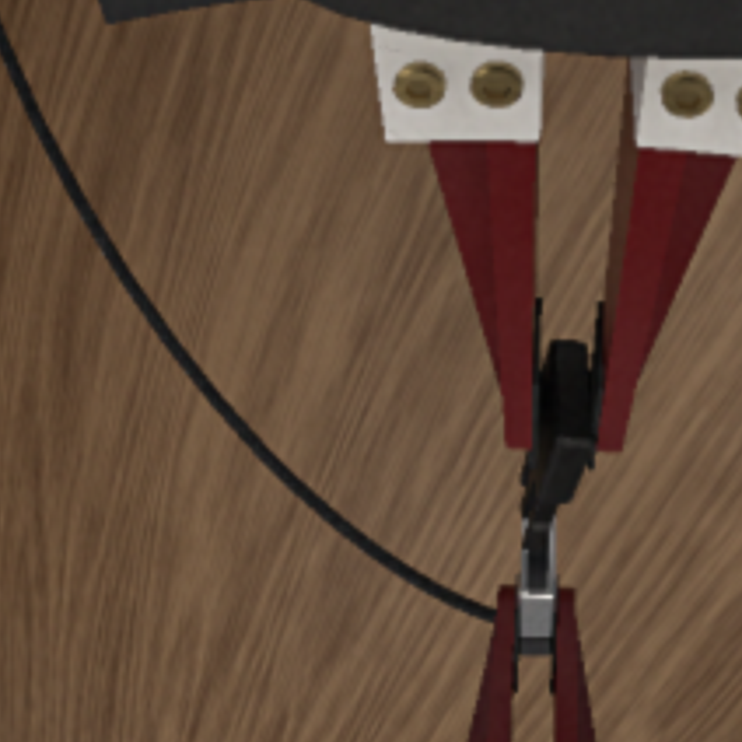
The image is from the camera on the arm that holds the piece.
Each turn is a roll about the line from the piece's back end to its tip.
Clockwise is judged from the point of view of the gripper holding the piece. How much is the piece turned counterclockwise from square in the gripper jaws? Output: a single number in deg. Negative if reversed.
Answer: 4
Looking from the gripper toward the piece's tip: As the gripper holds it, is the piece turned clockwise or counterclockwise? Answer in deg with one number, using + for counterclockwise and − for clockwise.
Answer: 4
